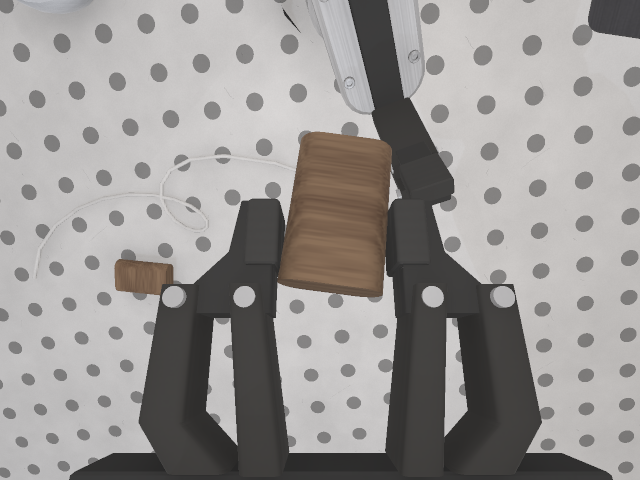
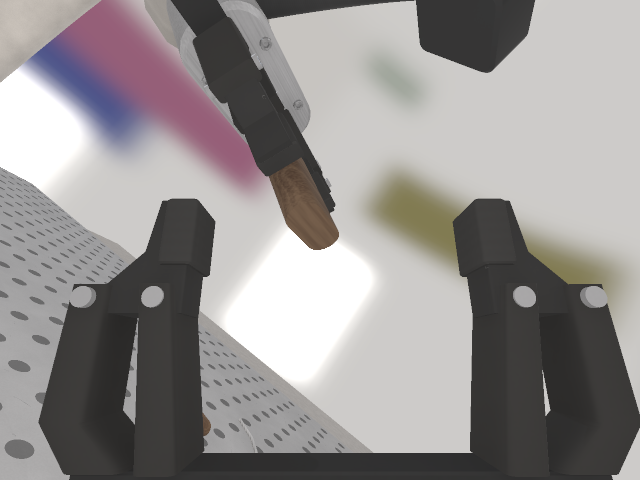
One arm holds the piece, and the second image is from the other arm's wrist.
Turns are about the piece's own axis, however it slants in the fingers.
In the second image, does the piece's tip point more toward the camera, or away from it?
Toward
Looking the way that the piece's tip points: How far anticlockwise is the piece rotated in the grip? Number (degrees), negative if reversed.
-2.6
